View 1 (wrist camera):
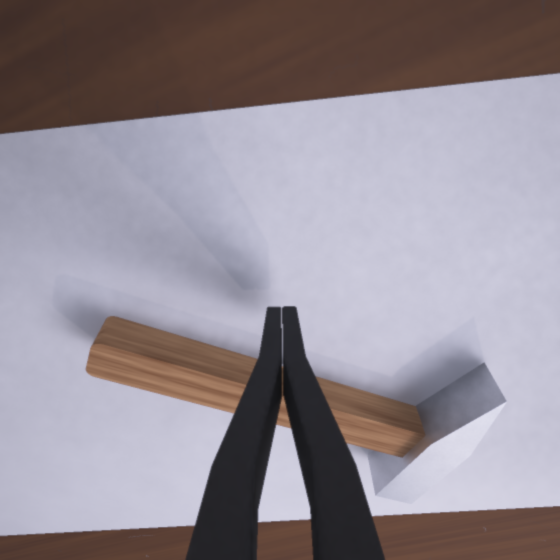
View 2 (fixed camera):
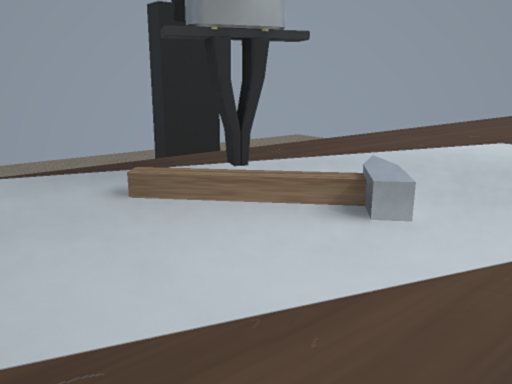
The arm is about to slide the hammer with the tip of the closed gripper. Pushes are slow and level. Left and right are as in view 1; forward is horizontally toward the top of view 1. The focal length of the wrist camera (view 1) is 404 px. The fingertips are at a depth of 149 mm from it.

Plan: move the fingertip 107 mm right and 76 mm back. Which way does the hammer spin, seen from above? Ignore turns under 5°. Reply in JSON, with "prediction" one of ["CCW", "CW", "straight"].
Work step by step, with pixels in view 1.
The push goes from [282, 328] to [506, 447].
In view 1, it goes mostly right.
The center of mass is at [410, 440]. Projected to the push's height, it's at [412, 446].
The push's line passes above the center of mass.
Pushing right, above the center of mass, turns it clockwise.
Answer: {"prediction": "CW"}
